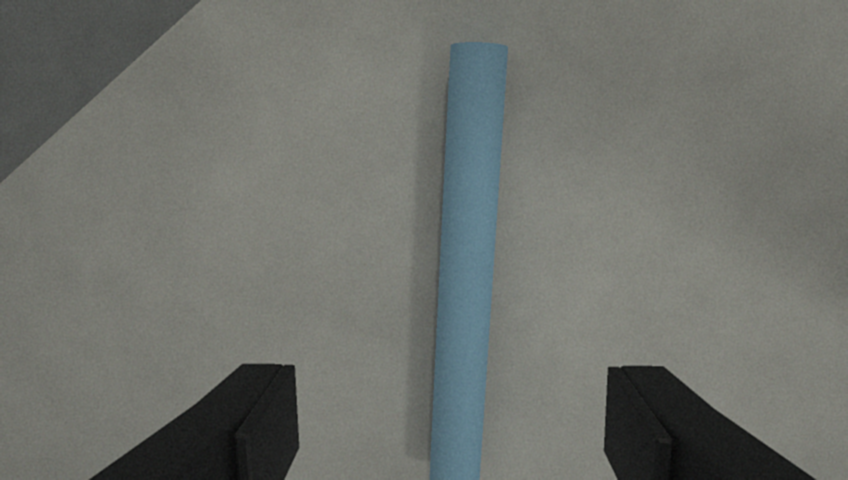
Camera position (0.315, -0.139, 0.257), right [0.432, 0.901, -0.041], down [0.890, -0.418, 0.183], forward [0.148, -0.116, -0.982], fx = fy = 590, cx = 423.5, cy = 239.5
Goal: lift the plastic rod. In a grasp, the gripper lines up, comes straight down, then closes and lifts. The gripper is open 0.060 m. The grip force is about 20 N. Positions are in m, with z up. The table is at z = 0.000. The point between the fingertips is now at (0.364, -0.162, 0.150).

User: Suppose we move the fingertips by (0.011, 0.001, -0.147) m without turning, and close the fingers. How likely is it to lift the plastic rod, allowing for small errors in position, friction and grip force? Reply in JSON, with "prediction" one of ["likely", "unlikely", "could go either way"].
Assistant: {"prediction": "likely"}
